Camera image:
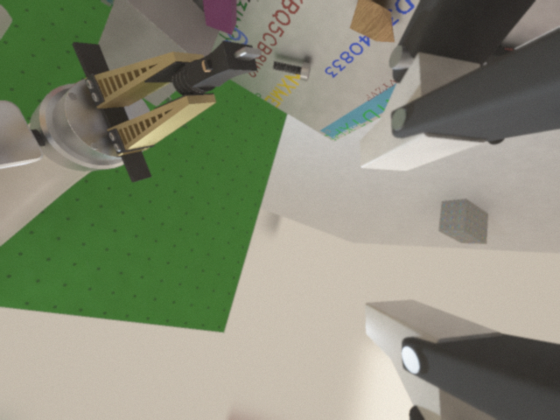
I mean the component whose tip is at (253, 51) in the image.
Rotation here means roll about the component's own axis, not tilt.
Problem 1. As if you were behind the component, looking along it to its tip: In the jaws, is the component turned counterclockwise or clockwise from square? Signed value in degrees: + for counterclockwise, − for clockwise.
0.0
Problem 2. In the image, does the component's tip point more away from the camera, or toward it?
Toward
